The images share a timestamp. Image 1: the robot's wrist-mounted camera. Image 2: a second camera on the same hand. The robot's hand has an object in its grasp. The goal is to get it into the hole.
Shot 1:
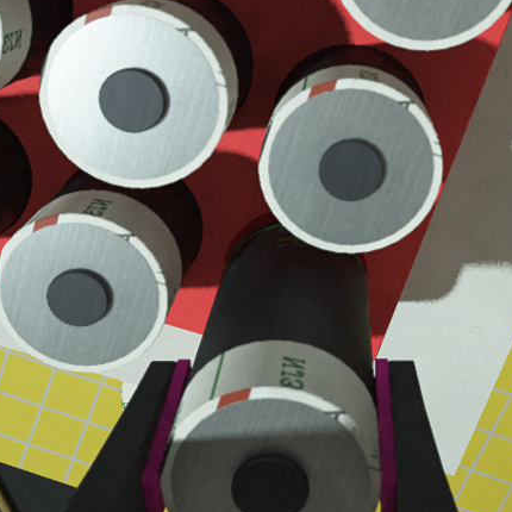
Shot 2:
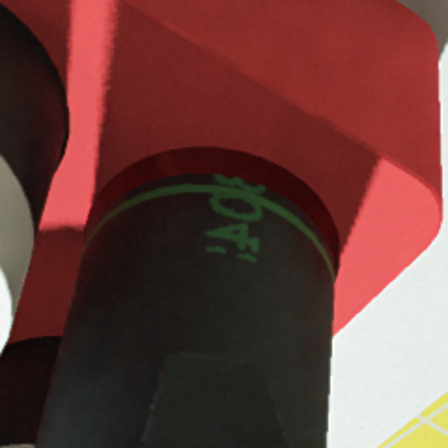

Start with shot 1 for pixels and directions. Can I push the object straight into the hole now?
Yes. It's lined up and straight, so push it straight in.
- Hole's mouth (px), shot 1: (294, 276)
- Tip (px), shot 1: (295, 285)
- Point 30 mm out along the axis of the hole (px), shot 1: (284, 349)
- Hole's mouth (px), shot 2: (211, 255)
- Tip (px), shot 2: (208, 276)
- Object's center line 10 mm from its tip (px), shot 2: (200, 331)
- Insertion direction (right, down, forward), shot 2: [0.12, -0.80, 0.59]
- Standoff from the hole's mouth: 4.5 mm
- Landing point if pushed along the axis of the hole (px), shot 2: (211, 253)
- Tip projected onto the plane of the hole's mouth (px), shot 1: (296, 276)
